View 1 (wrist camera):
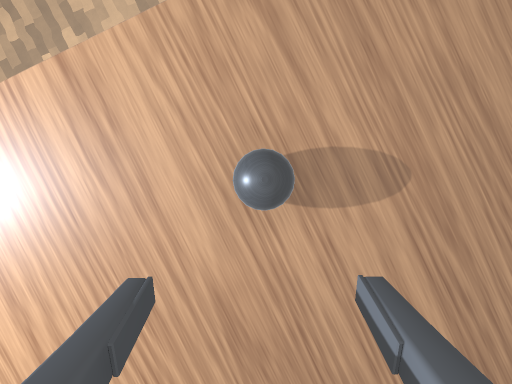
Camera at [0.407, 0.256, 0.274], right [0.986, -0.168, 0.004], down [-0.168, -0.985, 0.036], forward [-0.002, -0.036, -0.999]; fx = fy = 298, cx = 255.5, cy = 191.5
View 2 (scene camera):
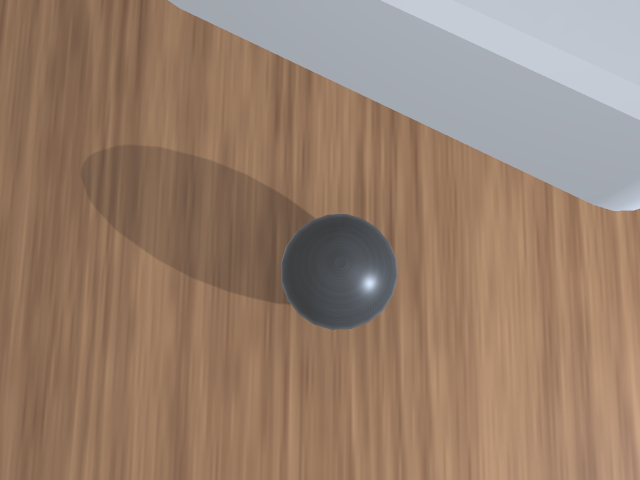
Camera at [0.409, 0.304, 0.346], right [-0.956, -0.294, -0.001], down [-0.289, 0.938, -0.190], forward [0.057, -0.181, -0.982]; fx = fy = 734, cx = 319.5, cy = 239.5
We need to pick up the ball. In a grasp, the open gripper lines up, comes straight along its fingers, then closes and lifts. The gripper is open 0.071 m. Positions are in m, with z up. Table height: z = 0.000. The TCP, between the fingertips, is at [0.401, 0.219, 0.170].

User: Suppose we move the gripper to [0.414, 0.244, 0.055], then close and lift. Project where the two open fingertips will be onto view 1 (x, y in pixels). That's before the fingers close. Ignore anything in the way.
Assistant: [218, 195] and [315, 195]

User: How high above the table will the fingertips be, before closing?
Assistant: 0.055 m

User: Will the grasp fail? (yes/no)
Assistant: yes

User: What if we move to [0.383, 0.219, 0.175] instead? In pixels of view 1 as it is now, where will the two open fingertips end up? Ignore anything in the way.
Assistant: [96, 303] and [308, 301]

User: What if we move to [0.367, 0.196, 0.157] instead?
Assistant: [91, 345] and [268, 344]

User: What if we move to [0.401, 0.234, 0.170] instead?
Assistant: [146, 245] and [349, 243]
